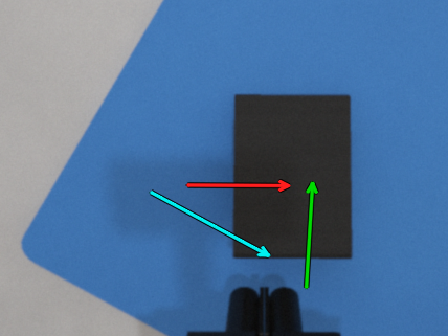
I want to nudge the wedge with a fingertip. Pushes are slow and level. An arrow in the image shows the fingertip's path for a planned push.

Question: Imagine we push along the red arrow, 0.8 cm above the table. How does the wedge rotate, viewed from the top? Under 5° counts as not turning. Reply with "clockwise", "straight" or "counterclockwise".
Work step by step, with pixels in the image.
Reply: The push goes from (188, 185) to (288, 185).
In the image, it goes mostly right.
The center of mass is at (290, 188).
The push's line passes through the center of mass.
Pushing right, through the center of mass, slides it with almost no turn.
Answer: straight
